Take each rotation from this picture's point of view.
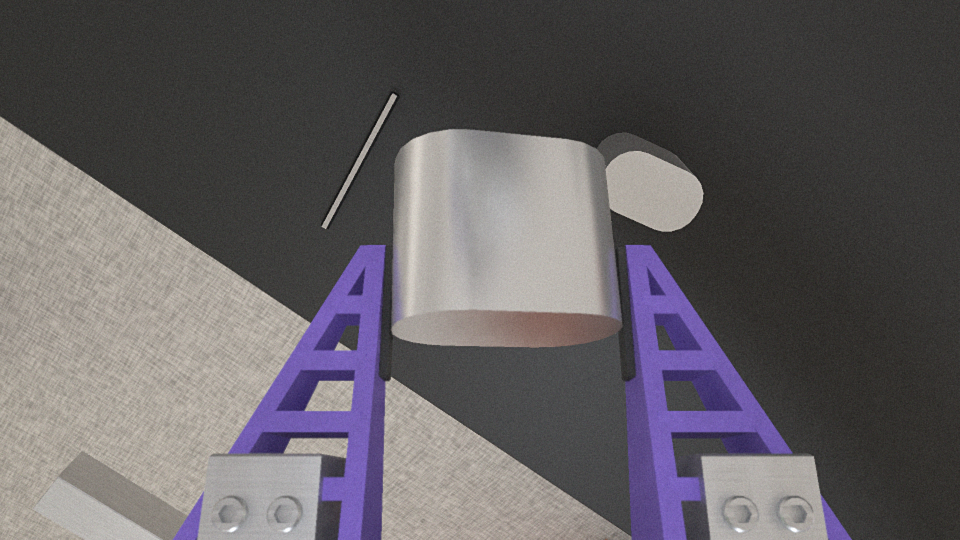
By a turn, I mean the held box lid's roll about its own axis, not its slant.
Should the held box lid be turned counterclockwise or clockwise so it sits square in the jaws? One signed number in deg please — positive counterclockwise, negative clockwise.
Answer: 13
